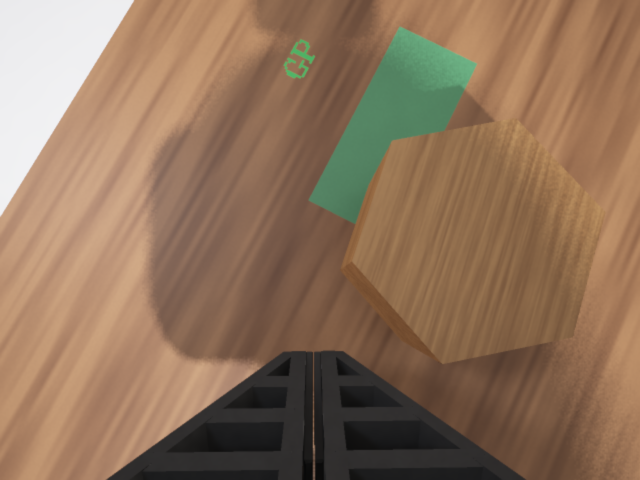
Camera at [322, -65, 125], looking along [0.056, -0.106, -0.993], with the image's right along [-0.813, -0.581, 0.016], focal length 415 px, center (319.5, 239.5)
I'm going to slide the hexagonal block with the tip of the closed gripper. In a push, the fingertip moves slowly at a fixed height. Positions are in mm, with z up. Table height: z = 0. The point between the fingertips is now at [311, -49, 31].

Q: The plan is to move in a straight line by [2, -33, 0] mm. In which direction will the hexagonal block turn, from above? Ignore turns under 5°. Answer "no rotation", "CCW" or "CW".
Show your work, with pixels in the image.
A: The push goes from [313, 378] to [388, 252].
In the image, it goes mostly up.
The center of mass is at [450, 246]. Projected to the push's height, it's at [466, 240].
The push's line passes left of the center of mass.
Pushing up, left of the center of mass, turns it clockwise.
Answer: CW

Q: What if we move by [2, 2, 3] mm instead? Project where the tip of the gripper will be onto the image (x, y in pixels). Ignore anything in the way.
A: [300, 382]

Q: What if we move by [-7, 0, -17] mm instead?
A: [336, 381]
